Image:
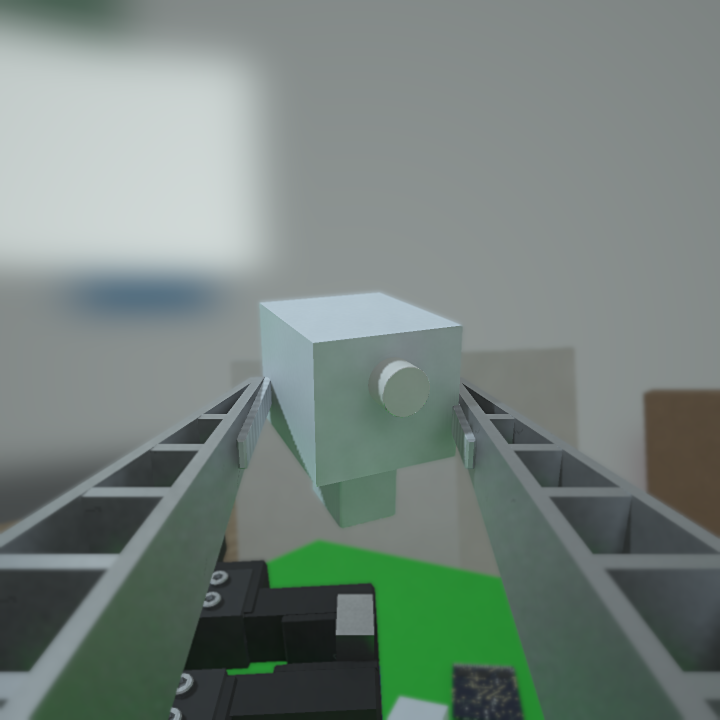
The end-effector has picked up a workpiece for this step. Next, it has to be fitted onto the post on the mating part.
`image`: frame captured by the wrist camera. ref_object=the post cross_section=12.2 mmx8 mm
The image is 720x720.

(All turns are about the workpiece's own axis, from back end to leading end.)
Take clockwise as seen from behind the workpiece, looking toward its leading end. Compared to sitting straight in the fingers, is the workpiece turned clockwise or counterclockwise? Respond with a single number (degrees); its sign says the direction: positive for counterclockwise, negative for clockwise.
24
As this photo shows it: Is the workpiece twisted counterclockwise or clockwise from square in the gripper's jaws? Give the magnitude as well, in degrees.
Counterclockwise, 24°
